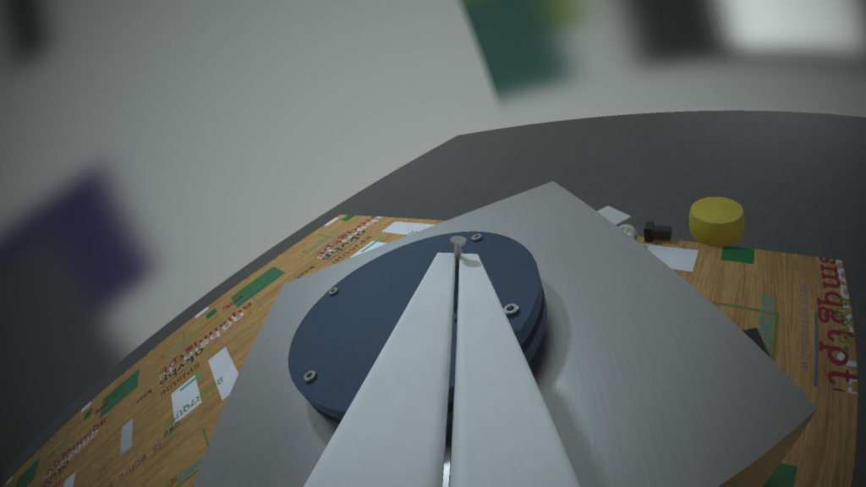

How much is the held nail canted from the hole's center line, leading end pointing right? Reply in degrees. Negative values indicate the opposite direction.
-20
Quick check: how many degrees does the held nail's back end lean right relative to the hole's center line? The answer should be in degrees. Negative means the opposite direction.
20
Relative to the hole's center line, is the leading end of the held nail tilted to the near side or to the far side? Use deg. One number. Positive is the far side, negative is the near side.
7
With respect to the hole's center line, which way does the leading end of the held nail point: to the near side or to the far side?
Far side
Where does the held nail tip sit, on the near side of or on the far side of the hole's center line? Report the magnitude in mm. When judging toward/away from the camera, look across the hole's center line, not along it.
0.0 mm
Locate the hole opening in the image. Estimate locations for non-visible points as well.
[458, 320]
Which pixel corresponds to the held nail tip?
[455, 313]
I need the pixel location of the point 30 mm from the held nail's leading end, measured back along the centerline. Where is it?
[458, 245]
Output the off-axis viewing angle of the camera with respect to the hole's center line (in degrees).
53°
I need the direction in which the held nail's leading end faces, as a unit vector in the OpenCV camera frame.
[-0.01, 0.87, 0.50]
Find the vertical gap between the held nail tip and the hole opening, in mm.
3.4 mm
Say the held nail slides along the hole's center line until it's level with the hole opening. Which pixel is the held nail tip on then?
[457, 320]
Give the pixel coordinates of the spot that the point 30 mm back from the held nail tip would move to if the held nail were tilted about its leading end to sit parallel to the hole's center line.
[427, 248]
